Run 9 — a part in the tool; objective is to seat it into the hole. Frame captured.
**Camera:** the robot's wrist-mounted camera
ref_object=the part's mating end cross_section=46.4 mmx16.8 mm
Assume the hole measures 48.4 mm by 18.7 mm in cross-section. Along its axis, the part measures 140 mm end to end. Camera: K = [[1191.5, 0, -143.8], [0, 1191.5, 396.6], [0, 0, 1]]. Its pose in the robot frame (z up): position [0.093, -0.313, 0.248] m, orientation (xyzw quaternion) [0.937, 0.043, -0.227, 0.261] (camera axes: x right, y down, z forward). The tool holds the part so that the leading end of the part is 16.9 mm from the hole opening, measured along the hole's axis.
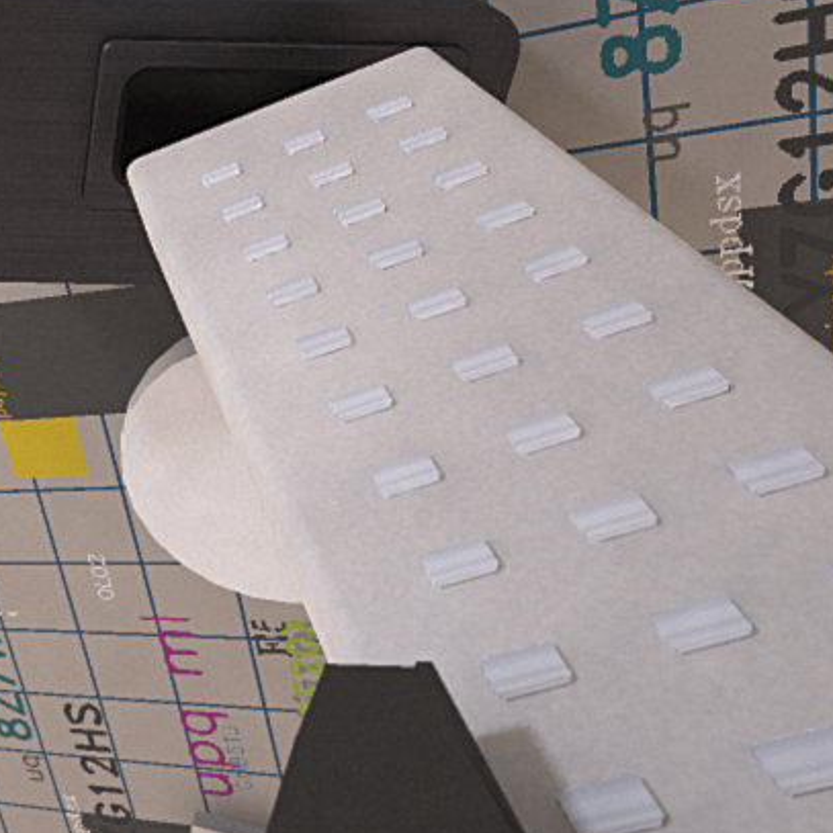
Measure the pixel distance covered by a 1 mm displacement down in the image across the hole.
5.9

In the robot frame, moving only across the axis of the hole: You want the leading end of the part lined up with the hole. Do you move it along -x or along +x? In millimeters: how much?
2.3 mm +x

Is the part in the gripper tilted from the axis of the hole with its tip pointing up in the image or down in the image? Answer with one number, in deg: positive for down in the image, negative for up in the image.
0

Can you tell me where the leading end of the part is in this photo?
[285, 152]

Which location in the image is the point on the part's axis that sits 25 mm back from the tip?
[335, 218]

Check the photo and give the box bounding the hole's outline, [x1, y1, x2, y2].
[117, 74, 432, 189]

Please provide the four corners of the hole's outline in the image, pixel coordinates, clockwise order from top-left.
[132, 74], [432, 81], [402, 189], [117, 182]

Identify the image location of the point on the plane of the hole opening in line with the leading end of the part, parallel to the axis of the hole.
[257, 116]

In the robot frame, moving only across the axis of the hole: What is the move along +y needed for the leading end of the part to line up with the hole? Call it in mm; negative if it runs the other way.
-3.0

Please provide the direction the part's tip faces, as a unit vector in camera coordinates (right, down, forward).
[0.03, -0.53, 0.85]

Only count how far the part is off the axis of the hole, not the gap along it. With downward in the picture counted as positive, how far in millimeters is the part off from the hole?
-2.9 mm

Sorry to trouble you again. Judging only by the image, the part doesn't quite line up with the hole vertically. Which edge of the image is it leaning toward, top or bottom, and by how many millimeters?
Top, 2.9 mm

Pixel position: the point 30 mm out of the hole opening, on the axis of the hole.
[324, 204]

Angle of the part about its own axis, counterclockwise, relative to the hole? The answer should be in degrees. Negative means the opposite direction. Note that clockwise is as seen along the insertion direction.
+25

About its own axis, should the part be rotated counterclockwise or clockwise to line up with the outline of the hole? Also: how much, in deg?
25° clockwise

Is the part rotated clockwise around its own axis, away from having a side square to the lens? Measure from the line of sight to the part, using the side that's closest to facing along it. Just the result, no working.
yes

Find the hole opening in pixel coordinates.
[270, 133]

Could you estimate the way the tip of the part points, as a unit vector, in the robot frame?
[-0.42, 0.02, -0.91]

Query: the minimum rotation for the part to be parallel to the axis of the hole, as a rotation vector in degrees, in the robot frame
[0, 0, 0]

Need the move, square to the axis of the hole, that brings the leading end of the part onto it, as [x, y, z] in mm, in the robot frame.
[2.3, -3.0, -1.1]
